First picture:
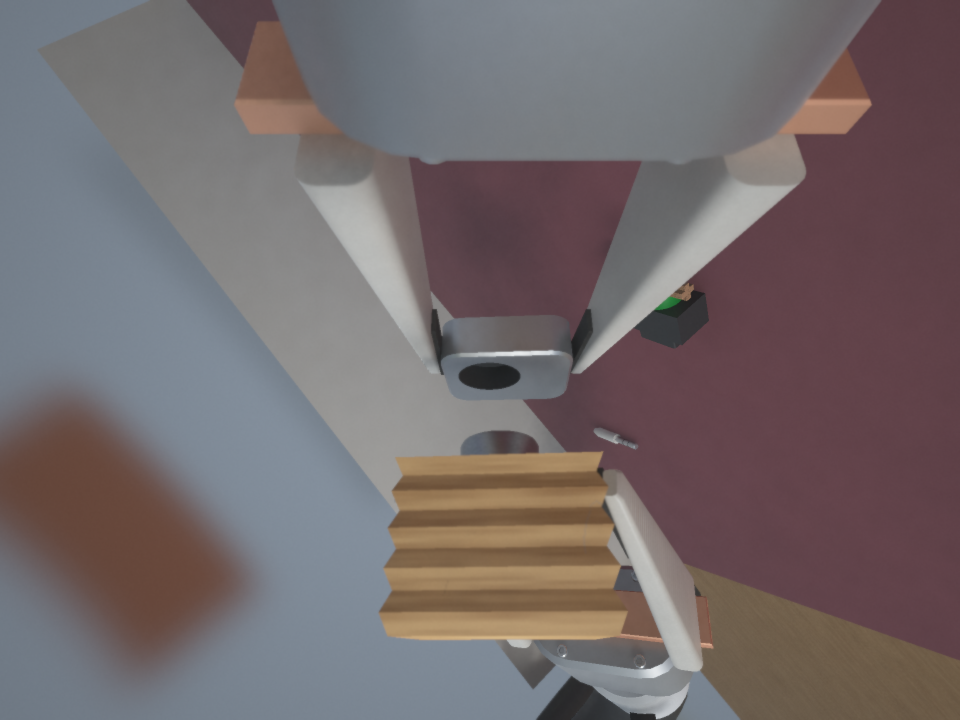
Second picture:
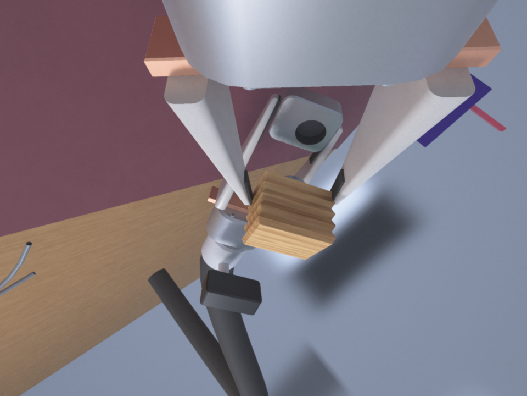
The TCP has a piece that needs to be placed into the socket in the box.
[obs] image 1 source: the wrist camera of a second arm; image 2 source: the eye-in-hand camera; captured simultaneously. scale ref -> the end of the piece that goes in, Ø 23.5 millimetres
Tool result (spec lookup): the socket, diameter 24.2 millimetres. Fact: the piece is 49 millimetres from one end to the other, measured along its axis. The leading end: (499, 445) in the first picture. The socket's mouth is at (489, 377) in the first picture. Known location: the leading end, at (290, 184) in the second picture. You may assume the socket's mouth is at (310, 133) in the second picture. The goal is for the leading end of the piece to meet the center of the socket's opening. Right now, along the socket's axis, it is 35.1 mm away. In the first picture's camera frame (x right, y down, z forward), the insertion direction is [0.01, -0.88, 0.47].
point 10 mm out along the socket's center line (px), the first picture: (489, 400)
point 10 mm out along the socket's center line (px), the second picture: (310, 141)
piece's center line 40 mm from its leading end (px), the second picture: (286, 231)
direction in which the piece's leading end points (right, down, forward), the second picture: [0.14, -0.84, 0.53]
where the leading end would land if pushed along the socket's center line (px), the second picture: (292, 153)
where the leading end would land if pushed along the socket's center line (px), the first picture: (498, 344)
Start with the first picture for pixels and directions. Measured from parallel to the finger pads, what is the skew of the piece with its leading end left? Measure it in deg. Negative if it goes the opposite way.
6
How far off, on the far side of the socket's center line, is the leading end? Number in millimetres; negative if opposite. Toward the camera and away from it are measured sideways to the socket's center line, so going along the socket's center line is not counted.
-25.2
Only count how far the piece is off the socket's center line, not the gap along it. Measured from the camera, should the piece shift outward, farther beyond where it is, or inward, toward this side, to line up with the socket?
Outward
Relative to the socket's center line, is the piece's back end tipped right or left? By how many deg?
right, 1°
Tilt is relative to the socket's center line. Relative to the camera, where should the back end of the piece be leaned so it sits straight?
Away from the camera
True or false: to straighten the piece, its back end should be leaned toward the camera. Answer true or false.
false
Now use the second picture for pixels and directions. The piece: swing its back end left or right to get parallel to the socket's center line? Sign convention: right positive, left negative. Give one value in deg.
3
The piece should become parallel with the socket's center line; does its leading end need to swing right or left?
left
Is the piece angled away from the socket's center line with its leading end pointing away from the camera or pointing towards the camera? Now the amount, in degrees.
towards, 4°
